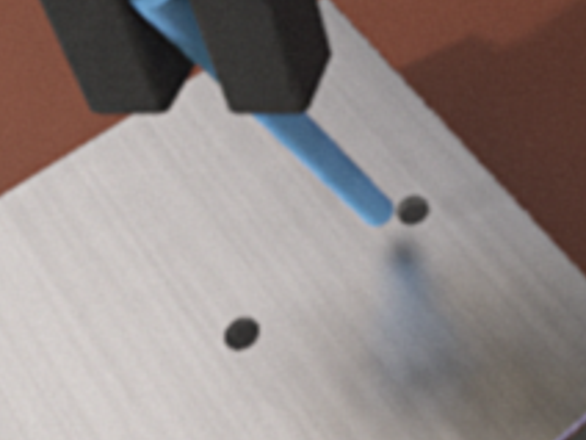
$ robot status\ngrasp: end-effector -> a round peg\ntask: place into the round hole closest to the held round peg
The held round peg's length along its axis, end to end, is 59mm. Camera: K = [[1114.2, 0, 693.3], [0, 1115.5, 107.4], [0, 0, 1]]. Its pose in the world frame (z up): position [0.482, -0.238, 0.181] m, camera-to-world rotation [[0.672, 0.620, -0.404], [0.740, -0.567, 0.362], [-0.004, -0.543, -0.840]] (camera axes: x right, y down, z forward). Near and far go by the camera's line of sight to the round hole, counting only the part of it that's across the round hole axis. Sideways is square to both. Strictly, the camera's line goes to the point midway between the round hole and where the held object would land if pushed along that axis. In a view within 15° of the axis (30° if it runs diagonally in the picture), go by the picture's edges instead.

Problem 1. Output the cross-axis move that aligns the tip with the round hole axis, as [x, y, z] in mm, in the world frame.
[-0.8, 4.7, 0.0]
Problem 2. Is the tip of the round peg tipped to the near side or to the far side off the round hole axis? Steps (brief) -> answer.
If it were straight, the round peg would be seen about 32° from end-on
It's seen about 31° from end-on
Its top leans 32 - 31 = 1° to the near side, so its tip points to the far side
Final answer: Far side
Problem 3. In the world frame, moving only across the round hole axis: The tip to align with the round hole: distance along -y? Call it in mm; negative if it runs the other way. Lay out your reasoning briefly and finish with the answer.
Move right ≈ 4.4 mm, along [0.21, 0.98, 0.00]
Move to the far side ≈ 1.7 mm, along [-0.98, 0.21, 0.00]
y: 4.4 × 0.98 + 1.7 × 0.21 = 4.7 mm
Final answer: -4.7
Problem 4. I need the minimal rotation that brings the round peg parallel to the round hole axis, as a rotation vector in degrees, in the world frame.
[-9, 0, 0]
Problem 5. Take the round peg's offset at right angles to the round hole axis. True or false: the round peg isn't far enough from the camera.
True
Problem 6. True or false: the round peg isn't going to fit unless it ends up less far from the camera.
False
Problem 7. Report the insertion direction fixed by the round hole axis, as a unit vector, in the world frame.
[0.00, 0.00, -1.00]
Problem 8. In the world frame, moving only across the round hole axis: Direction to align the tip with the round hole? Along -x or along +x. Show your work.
Move right ≈ 4.4 mm, along [0.21, 0.98, 0.00]
Move to the far side ≈ 1.7 mm, along [-0.98, 0.21, 0.00]
x: 4.4 × 0.21 + 1.7 × -0.98 = -0.7 mm
Final answer: -x
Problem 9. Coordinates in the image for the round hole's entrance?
[412, 210]
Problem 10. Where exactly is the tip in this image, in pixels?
[378, 211]
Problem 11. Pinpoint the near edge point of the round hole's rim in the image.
[419, 223]
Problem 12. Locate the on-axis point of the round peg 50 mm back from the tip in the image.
[201, 36]
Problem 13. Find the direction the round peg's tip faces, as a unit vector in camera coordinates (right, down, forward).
[0.12, 0.45, 0.89]
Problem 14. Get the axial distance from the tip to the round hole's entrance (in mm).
6.8 mm
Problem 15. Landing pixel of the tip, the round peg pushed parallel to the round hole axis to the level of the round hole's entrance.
[389, 232]
